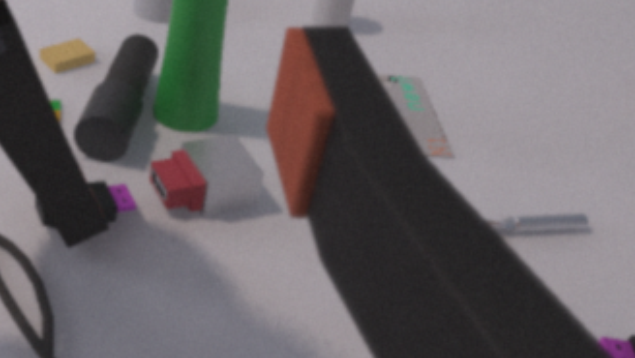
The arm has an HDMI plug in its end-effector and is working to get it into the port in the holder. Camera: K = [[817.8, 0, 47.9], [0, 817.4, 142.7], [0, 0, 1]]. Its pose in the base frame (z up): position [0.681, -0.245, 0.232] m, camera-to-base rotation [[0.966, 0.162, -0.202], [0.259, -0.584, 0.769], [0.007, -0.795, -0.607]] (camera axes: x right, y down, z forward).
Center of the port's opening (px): x=158, y=185
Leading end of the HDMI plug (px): x=130, y=198
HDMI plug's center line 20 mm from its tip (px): x=85, y=204
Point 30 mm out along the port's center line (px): x=90, y=197
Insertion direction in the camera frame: [0.96, -0.16, 0.21]
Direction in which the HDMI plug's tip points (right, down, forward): [0.96, -0.11, 0.26]
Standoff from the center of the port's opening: 13 mm
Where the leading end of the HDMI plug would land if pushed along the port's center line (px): x=161, y=192

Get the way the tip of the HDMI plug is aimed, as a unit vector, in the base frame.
[0.86, 0.51, -0.06]

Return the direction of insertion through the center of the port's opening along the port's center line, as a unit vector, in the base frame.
[0.86, 0.51, 0.00]

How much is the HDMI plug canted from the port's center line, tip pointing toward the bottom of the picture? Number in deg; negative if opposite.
3

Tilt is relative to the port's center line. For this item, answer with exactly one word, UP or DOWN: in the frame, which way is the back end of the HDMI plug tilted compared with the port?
UP

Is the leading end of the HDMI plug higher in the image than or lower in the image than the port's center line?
Lower

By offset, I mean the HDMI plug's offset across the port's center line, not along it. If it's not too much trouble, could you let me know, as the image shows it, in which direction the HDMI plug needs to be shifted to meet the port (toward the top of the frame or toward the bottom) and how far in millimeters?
Toward the top of the frame, 3 mm

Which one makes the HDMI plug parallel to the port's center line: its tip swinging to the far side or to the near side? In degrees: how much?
Near side, 3°

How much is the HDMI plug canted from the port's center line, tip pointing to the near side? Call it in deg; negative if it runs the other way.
-3

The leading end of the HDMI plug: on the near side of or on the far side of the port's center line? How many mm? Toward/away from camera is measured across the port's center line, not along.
Hard to tell from this view: probably between 9 mm to the near side and 2 mm to the far side. A closer look or another angle would help.

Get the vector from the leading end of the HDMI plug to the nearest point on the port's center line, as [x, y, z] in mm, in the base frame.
[-1.6, 2.6, 1.6]

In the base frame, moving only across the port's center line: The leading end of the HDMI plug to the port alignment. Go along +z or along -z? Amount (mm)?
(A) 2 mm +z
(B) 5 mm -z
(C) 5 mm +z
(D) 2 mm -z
A
